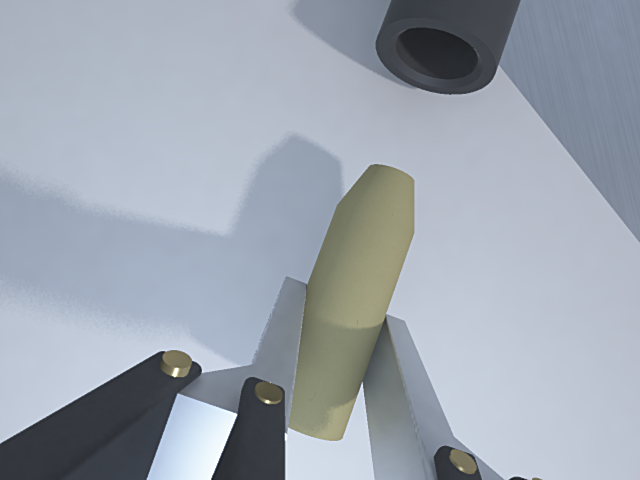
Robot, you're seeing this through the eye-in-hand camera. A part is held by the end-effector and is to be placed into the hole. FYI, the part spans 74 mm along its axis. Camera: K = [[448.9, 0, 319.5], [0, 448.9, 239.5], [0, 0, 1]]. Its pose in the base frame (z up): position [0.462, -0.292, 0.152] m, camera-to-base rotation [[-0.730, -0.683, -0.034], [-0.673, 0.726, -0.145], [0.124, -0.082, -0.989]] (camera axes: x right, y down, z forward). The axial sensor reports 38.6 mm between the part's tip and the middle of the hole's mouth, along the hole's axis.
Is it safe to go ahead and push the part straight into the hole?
Yes. It's lined up and straight, so slide it straight in.
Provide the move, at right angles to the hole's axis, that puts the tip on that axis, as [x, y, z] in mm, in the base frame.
[-0.1, -0.1, 0.0]
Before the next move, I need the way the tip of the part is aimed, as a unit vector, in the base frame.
[0.38, -0.93, 0.00]
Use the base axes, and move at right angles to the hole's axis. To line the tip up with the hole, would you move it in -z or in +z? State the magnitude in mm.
0.0 mm
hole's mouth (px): (433, 60)
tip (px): (391, 174)
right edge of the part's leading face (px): (414, 182)
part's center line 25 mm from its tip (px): (362, 253)
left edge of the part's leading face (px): (368, 167)
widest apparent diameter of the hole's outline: 85 px
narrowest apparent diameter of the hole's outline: 48 px
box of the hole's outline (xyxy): [393, 32, 475, 84]
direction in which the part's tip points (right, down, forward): [0.35, -0.93, 0.12]
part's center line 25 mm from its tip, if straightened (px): (362, 253)
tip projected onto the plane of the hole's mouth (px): (433, 60)
